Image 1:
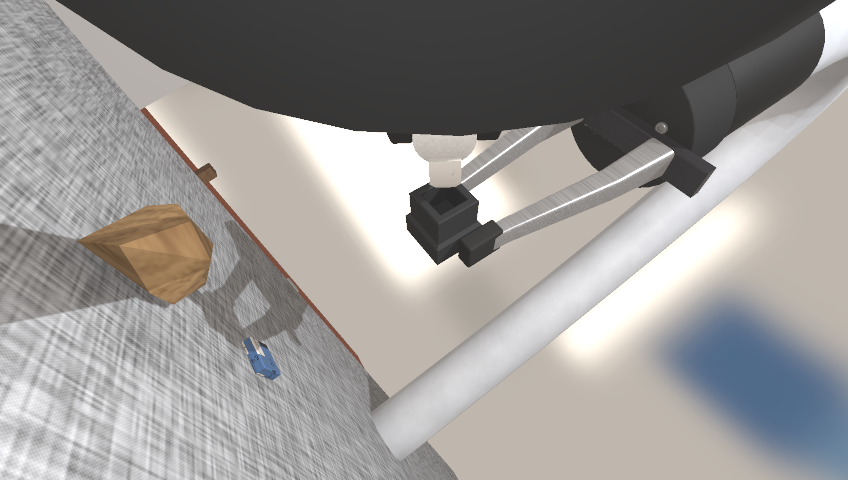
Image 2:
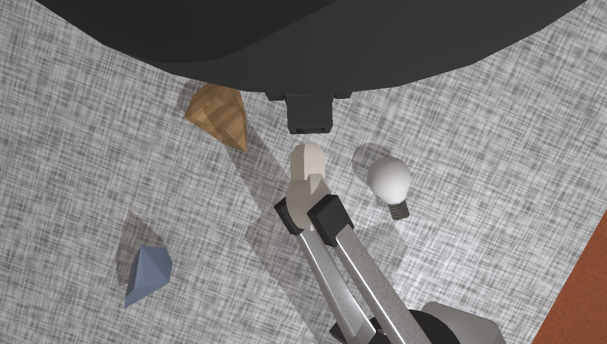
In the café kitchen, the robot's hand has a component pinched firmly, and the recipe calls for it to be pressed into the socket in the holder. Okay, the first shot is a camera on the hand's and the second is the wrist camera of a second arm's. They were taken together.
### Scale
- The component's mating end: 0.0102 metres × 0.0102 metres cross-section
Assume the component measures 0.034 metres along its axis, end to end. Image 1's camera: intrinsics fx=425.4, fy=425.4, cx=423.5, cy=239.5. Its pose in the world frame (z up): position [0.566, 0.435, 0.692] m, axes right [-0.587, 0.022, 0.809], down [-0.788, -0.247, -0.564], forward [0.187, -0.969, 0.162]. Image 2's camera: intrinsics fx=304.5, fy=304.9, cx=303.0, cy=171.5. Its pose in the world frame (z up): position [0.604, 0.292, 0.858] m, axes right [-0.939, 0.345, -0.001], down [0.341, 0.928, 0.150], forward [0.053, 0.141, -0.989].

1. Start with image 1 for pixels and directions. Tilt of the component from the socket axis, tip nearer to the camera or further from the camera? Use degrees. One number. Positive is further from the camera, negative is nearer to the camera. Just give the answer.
1
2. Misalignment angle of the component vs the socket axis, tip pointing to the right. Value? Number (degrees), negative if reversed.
2
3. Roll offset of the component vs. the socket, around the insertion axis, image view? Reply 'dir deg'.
cw 35
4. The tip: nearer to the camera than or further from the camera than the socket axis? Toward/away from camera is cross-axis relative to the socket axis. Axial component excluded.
further
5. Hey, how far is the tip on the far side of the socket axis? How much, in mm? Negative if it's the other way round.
2
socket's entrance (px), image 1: (443, 196)
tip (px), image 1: (445, 180)
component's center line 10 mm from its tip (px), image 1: (444, 159)
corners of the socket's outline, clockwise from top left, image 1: (420, 193), (447, 179), (467, 199), (440, 214)
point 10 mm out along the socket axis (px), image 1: (444, 176)
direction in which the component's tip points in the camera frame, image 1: [0.05, 0.56, 0.82]
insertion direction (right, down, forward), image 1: [0.03, 0.58, 0.82]
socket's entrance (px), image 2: (310, 130)
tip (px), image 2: (307, 144)
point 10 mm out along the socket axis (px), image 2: (310, 154)
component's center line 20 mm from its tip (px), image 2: (308, 193)
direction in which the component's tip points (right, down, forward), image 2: [-0.02, -1.00, -0.01]
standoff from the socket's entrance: 6 mm
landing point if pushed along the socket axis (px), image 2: (306, 130)
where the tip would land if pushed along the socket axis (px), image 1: (444, 192)
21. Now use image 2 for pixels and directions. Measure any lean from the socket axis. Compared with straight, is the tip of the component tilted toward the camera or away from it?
The tip is tilted 2° toward the camera.
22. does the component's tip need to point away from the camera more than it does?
yes
